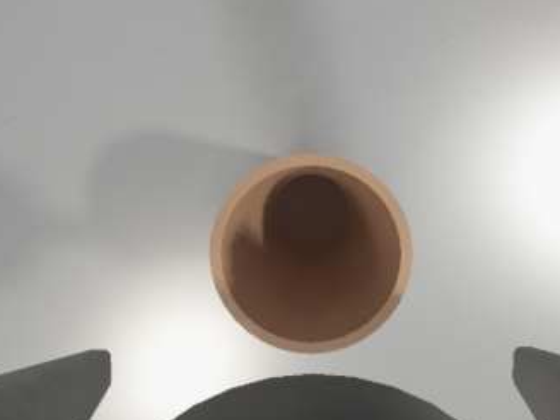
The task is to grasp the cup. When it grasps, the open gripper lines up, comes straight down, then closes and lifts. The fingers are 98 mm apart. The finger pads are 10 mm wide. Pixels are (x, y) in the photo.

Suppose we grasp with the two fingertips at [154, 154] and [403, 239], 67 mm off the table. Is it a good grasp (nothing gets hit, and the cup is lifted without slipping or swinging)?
Yes
